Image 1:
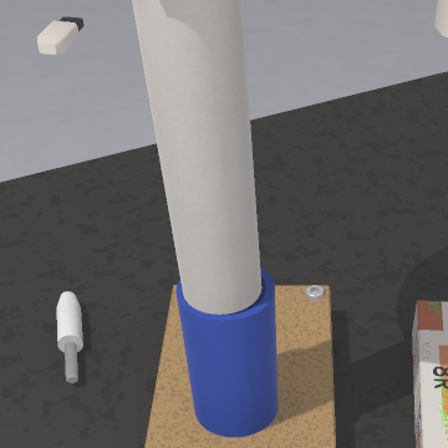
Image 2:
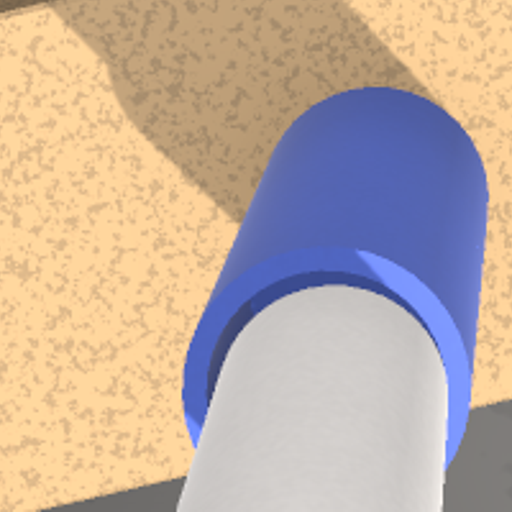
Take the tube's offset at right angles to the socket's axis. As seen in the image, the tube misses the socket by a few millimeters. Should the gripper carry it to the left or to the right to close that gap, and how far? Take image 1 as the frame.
To the right, 1 mm
